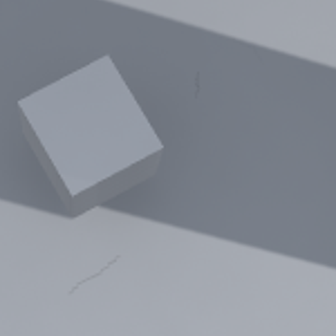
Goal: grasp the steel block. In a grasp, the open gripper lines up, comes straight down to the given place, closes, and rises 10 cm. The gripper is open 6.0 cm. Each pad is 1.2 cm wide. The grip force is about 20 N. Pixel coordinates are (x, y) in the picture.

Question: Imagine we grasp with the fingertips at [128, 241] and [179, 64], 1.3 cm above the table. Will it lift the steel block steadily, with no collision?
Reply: No
